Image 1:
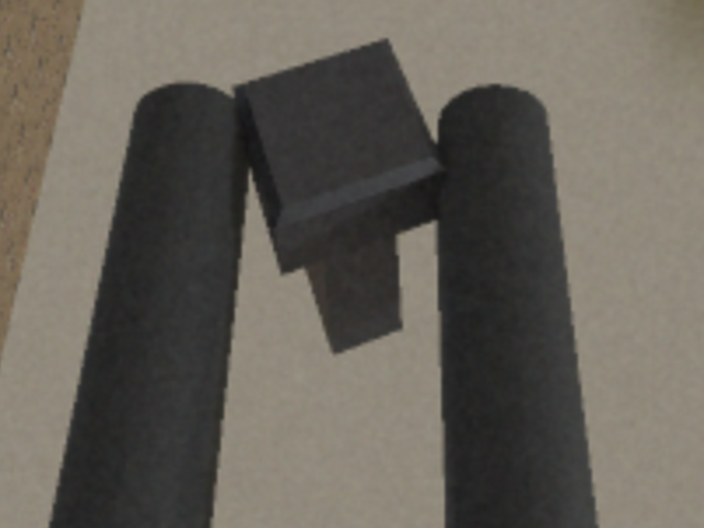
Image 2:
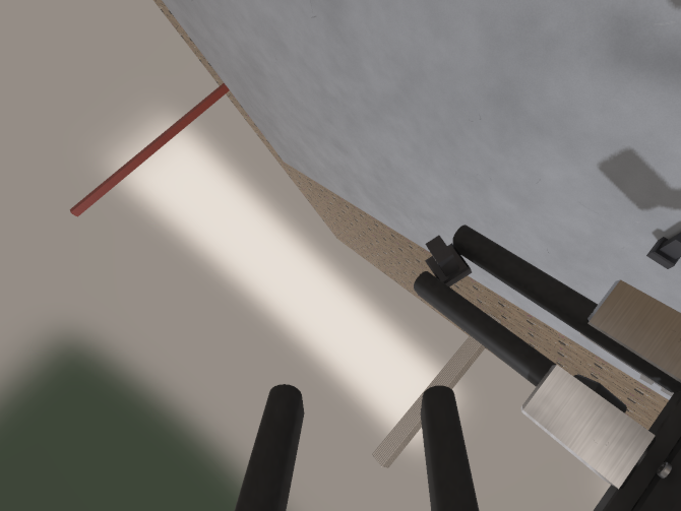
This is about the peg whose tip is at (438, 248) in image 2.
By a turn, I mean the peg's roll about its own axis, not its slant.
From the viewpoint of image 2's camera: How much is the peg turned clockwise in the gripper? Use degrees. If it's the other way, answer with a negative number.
19.7
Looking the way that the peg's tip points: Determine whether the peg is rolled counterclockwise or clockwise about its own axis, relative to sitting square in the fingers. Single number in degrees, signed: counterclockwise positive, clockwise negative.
19.7
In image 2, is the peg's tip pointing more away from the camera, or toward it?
toward
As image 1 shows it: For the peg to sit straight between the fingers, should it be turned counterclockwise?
no
